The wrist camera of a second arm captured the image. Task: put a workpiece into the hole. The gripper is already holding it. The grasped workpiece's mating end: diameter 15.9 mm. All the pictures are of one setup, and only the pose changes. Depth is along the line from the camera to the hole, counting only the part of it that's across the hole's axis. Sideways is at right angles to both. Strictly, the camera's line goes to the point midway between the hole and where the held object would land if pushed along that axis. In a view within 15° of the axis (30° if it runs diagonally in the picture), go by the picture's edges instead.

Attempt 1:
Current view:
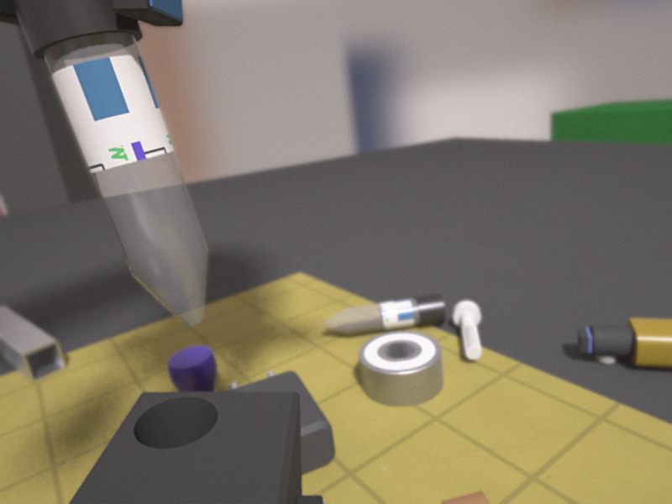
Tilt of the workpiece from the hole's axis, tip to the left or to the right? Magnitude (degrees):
right, 13 degrees
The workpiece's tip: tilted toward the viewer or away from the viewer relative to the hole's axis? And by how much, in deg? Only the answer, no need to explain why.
toward, 6 degrees
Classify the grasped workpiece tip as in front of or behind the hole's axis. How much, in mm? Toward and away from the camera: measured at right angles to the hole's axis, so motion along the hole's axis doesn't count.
behind, 0.8 mm
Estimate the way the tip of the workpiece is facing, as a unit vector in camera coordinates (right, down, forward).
[0.25, 0.93, 0.28]
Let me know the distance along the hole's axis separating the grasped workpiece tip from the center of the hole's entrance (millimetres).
23.3 mm

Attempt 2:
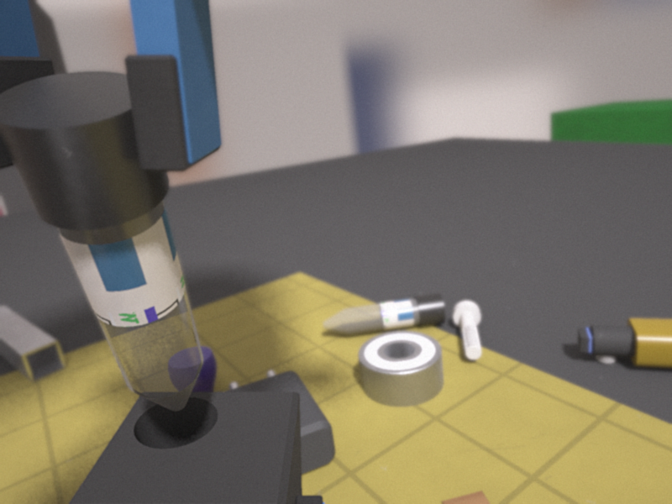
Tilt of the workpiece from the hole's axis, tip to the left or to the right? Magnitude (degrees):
right, 7 degrees
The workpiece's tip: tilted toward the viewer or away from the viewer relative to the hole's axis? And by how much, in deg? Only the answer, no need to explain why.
away, 21 degrees
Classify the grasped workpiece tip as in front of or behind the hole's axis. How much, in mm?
behind, 2.1 mm
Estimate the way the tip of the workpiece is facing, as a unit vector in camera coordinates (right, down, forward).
[-0.02, 0.76, 0.64]
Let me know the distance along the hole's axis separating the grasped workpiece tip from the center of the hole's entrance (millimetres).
3.1 mm

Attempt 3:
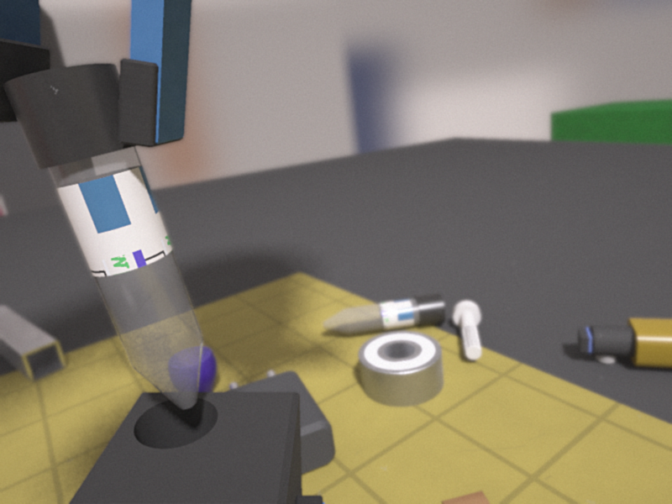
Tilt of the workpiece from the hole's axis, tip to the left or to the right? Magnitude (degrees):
right, 12 degrees
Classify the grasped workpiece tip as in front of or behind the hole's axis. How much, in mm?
behind, 0.9 mm
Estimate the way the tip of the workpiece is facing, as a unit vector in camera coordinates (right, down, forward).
[0.22, 0.93, 0.31]
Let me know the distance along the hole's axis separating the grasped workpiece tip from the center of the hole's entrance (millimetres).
3.2 mm

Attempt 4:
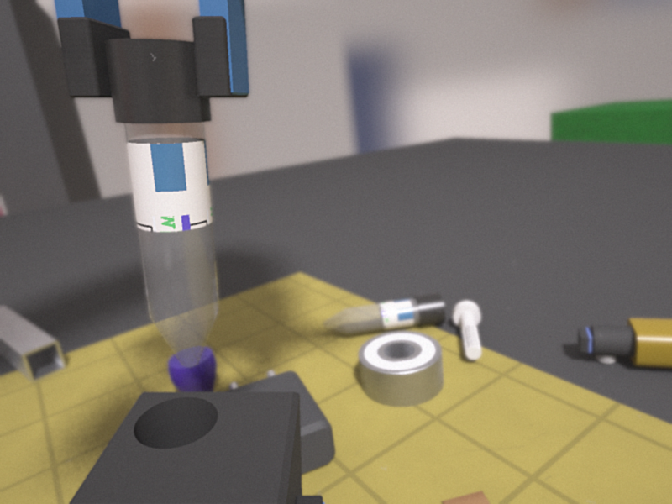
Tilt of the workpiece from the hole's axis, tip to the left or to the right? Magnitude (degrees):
0 degrees
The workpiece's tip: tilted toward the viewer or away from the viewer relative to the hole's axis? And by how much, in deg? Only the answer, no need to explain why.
0 degrees
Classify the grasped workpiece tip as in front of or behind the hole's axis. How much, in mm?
behind, 11.0 mm
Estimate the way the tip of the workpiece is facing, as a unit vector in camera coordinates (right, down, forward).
[0.00, 0.95, 0.31]
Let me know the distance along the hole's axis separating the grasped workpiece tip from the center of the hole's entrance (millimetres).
7.8 mm
